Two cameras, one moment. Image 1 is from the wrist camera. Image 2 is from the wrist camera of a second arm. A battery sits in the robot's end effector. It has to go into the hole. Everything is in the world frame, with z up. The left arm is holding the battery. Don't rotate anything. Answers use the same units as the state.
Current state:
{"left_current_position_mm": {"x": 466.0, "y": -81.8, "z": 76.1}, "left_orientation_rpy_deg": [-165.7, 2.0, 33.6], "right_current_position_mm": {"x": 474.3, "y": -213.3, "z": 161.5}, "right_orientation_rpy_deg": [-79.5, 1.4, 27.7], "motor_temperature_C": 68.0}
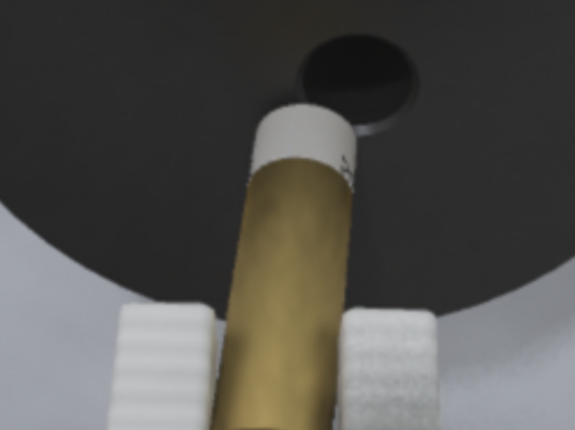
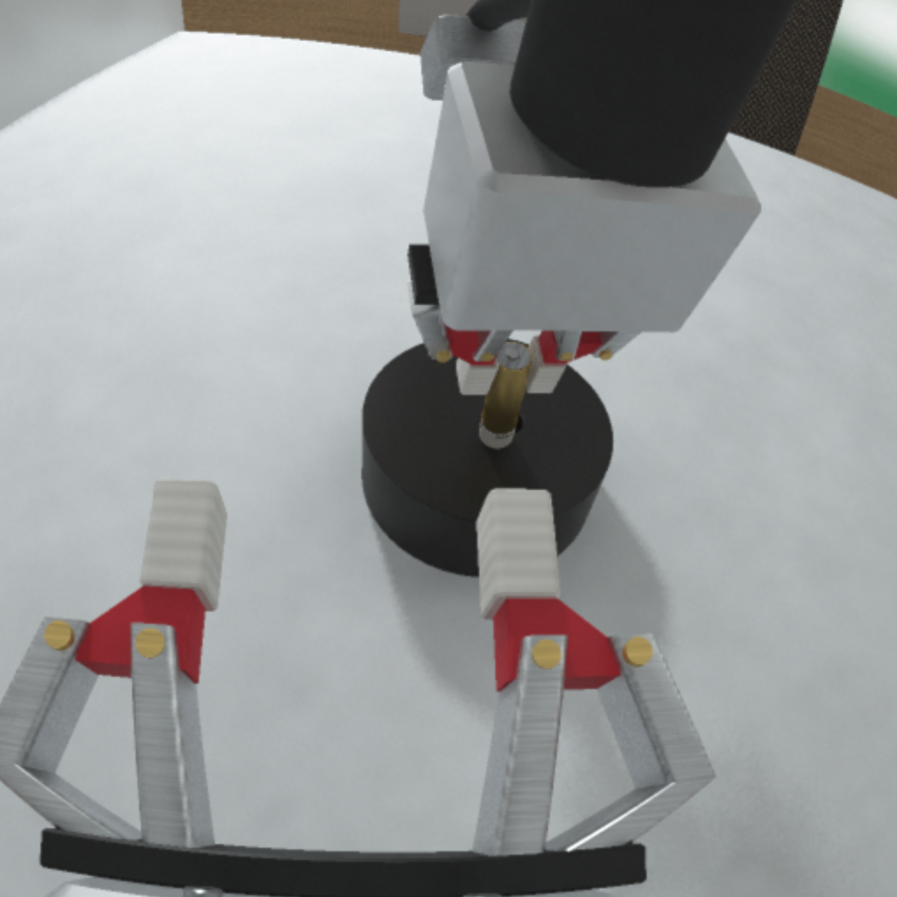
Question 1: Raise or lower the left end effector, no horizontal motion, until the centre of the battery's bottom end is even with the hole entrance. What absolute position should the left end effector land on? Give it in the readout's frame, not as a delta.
{"x": 466.0, "y": -81.8, "z": 75.2}
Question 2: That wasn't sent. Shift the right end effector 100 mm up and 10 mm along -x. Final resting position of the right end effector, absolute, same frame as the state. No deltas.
{"x": 464.3, "y": -213.3, "z": 261.5}
